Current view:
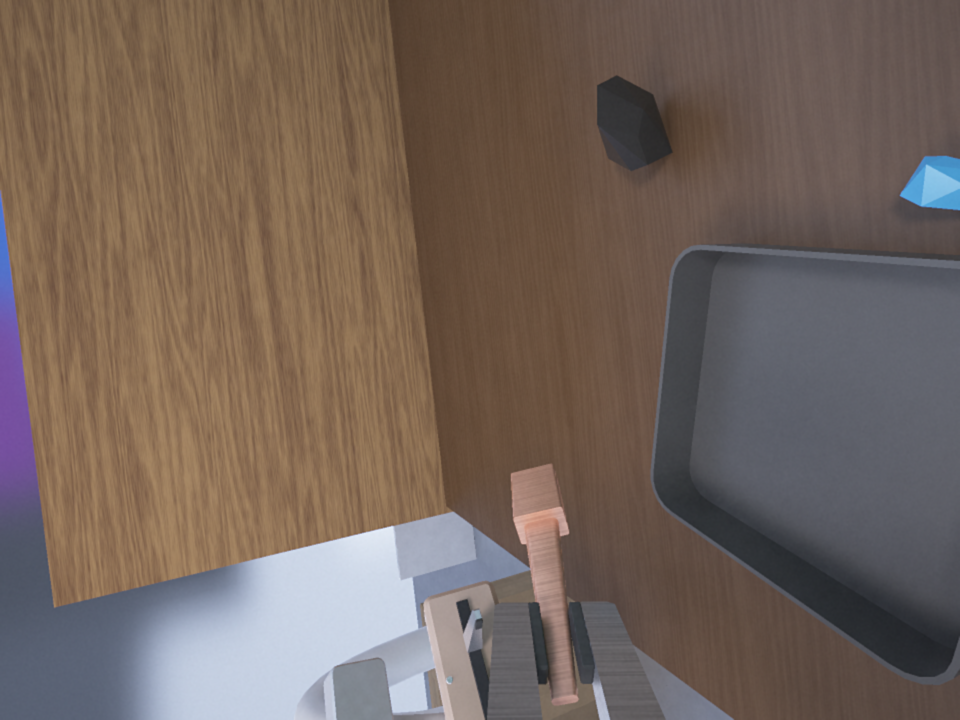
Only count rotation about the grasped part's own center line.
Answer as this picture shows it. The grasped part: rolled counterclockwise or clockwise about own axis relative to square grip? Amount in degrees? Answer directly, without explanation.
counterclockwise, 16 deg
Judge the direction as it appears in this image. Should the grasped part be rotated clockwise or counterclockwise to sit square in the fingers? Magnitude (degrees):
clockwise, 16 deg
